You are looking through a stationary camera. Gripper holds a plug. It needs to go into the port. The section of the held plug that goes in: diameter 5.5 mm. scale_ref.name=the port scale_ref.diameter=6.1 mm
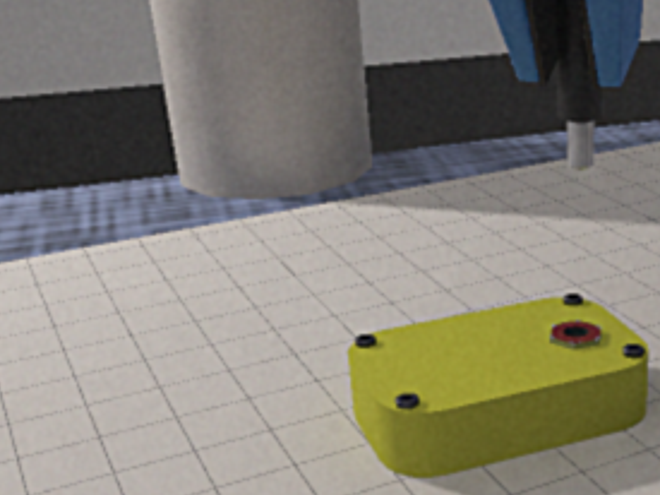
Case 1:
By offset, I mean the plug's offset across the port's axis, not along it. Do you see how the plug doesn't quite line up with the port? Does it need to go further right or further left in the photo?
It needs to go further left.

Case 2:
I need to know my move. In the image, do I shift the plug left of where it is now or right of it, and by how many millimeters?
Left of it, 1.1 mm

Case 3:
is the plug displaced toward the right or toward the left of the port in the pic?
toward the right
